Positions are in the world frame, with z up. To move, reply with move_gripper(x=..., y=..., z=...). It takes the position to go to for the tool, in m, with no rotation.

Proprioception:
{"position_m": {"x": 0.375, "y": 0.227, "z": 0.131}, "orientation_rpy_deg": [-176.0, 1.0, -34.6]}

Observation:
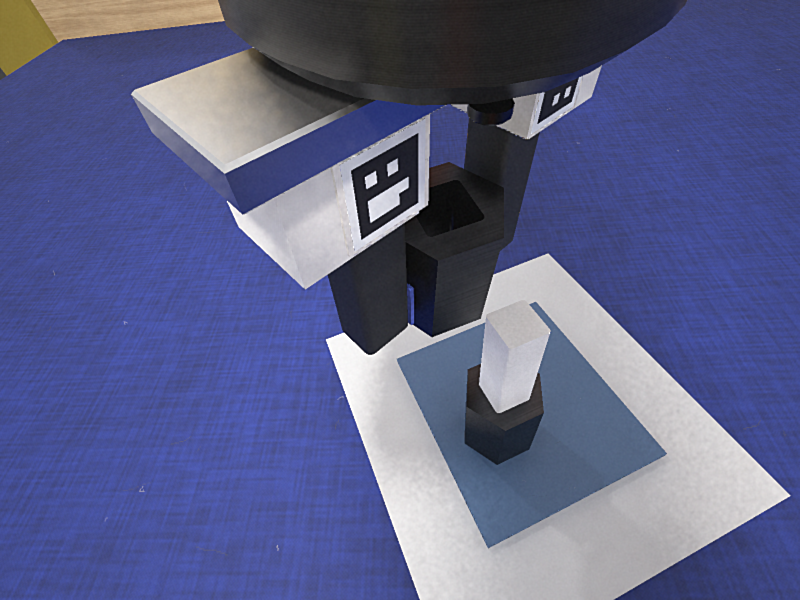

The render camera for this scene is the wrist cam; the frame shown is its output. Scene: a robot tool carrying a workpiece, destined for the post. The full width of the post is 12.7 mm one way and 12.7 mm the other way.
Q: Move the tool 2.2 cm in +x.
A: move_gripper(x=0.397, y=0.227, z=0.131)
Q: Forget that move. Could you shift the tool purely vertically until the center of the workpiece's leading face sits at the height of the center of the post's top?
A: move_gripper(x=0.375, y=0.227, z=0.126)
